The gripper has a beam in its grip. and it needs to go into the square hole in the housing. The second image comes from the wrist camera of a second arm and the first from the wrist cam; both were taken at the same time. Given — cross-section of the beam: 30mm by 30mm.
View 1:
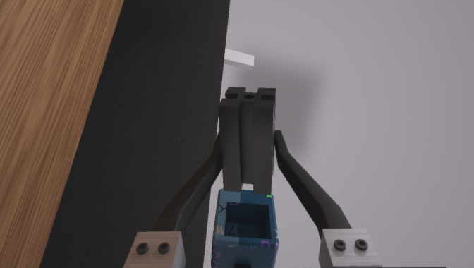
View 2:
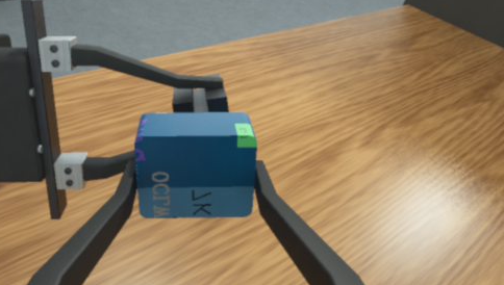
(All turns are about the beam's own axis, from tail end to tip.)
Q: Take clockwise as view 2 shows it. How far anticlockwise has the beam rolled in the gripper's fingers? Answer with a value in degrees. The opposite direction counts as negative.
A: 8.1

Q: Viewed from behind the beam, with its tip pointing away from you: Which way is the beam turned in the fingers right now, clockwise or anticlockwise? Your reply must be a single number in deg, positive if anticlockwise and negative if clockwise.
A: -8.1

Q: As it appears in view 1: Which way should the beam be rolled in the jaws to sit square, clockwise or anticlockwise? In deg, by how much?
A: 8.1° anticlockwise
